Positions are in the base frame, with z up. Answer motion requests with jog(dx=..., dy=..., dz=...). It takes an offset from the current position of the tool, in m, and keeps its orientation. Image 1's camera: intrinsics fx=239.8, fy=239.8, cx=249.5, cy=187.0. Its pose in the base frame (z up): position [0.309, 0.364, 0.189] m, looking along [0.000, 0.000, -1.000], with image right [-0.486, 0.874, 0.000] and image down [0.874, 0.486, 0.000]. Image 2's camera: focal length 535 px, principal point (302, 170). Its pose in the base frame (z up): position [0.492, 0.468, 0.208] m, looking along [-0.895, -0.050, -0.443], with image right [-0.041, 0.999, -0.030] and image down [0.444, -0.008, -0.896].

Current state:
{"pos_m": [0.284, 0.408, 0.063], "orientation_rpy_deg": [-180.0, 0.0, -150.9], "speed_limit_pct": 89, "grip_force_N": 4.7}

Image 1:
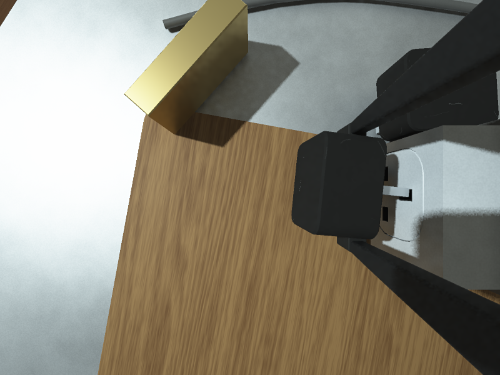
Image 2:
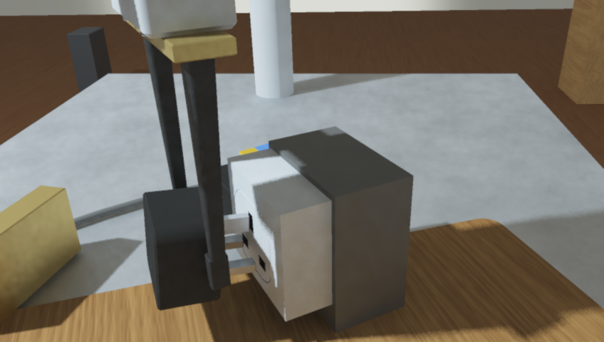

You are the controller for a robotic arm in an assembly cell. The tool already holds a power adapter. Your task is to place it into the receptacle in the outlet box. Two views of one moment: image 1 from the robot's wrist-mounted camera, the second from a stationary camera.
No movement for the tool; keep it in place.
jog(dx=0.000, dy=0.000, dz=0.000)
